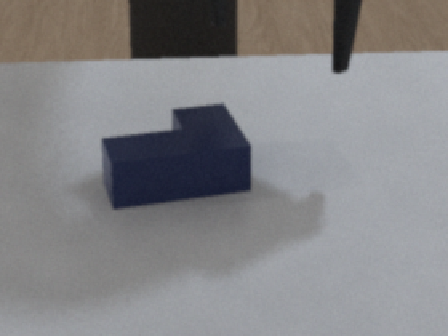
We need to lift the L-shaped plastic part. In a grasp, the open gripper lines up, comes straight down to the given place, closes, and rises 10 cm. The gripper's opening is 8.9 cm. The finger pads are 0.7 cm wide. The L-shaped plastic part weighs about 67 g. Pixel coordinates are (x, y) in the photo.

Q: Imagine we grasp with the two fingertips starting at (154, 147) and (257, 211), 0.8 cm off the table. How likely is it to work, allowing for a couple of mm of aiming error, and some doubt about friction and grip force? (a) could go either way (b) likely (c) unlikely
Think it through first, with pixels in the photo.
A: Way in: clear.
The fingers overlap it by 1.8 cm from their tips.
Width at the pads: 3.2 cm
Once gripped, the pads press on it about 20° from head-on.
Weight: about 67 g
Center of mass: (183, 157), 0.7 cm horizontally from the middle of where it's gripped
The pads can hold that.
Answer: b
